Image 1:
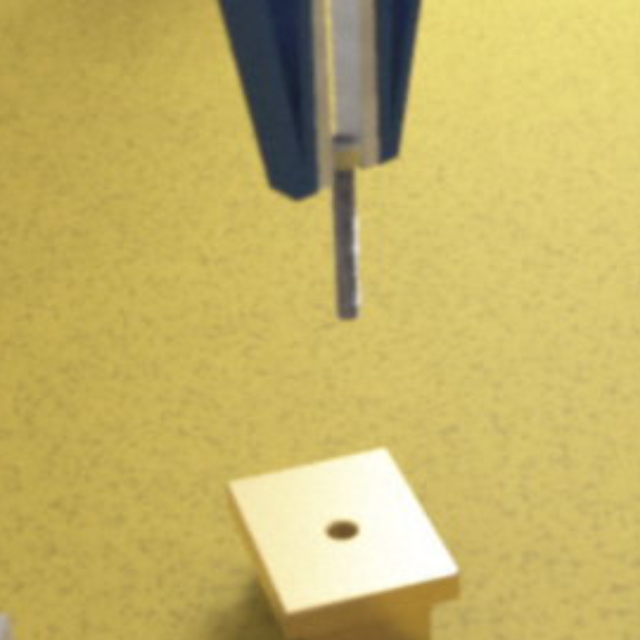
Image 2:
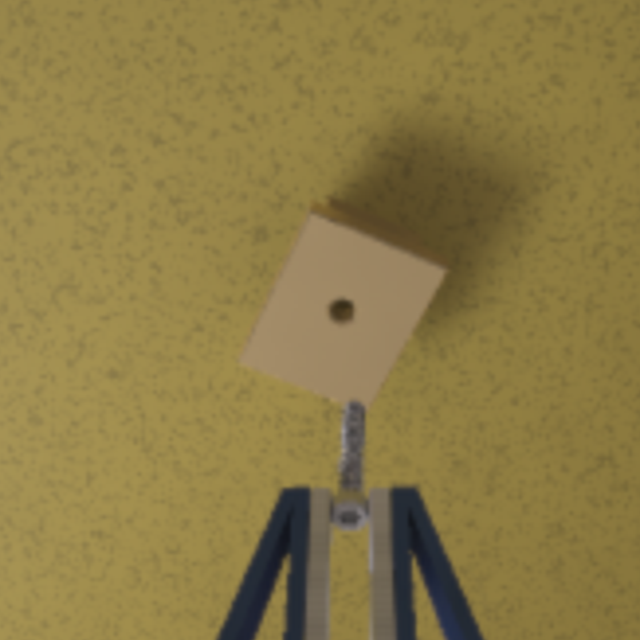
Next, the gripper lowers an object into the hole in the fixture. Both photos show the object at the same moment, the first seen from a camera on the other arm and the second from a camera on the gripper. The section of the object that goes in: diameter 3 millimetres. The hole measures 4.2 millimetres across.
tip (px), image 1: [347, 316]
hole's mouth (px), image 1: [342, 530]
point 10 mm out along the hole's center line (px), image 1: [339, 472]
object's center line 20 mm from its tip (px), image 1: [342, 167]
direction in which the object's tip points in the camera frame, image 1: [-0.02, 0.81, 0.58]
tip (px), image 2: [354, 408]
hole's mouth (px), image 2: [342, 311]
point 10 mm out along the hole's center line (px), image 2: [341, 341]
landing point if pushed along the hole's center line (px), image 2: [356, 282]
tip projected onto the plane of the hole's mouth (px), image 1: [357, 554]
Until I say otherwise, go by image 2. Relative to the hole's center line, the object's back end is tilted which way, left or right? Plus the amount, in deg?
left, 1°
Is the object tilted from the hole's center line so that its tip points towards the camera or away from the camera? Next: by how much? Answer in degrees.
towards, 1°
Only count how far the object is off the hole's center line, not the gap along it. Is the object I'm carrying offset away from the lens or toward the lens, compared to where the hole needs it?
It's offset toward the lens.
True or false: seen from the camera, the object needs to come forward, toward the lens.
False
